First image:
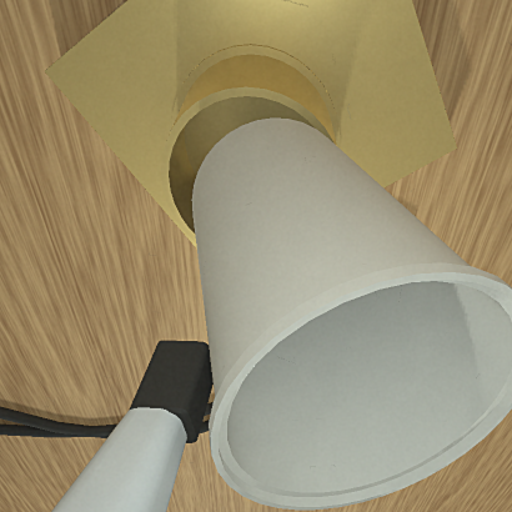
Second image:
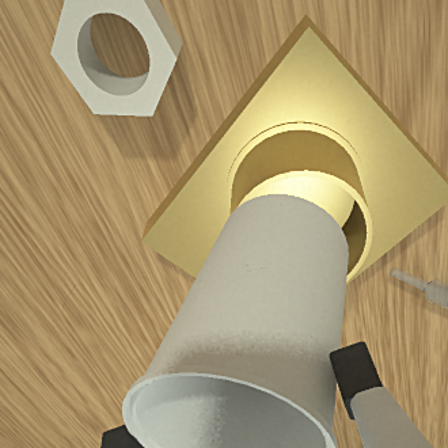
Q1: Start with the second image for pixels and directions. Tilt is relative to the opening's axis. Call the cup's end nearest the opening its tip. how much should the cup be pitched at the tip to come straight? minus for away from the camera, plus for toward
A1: -3°

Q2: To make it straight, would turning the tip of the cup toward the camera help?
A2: No

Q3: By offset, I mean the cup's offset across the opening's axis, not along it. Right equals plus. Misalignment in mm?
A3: -5.4 mm

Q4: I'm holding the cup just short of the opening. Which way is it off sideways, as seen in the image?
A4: Left.

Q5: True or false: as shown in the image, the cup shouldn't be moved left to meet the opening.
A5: True

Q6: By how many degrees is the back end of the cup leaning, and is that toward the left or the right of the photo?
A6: 13°, toward the left.

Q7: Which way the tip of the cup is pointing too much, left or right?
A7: It points too much to the right.
